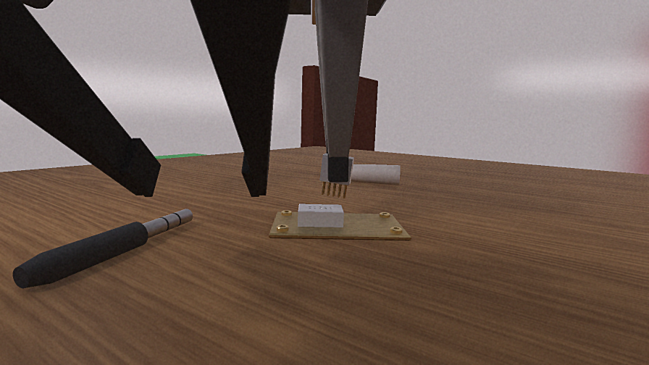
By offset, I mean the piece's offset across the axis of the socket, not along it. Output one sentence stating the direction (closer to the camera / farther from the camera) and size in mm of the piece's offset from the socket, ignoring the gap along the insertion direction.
The piece is 4.2 mm closer to the camera.
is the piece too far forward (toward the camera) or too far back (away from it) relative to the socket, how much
too far forward, 4.2 mm
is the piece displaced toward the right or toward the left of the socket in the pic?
toward the right
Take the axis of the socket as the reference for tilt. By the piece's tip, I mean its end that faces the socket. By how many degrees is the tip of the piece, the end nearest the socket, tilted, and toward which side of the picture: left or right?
5.2° to the left
